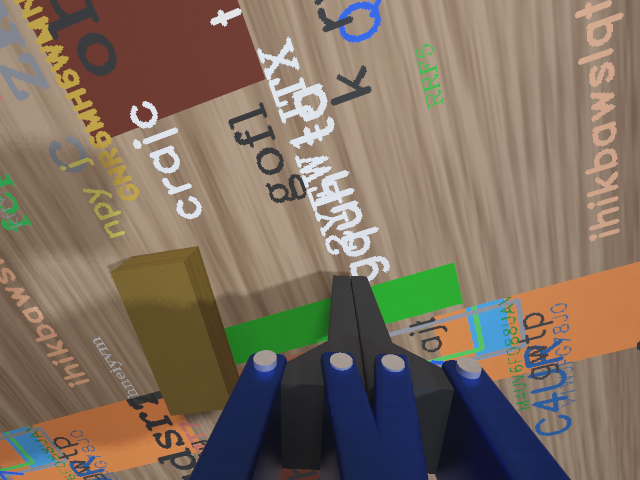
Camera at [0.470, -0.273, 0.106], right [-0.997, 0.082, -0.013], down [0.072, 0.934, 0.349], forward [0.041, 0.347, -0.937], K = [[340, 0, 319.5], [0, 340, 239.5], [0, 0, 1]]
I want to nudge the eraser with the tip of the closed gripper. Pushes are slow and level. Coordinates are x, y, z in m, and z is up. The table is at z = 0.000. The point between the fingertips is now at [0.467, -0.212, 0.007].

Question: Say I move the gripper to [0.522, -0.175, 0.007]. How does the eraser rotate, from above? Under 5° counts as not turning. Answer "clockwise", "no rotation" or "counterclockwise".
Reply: clockwise

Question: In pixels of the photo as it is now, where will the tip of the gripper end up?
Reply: [206, 401]

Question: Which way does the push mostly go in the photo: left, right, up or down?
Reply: left

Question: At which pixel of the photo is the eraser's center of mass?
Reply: [184, 334]

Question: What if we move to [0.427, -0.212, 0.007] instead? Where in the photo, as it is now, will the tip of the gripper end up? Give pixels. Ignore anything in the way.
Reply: [468, 299]
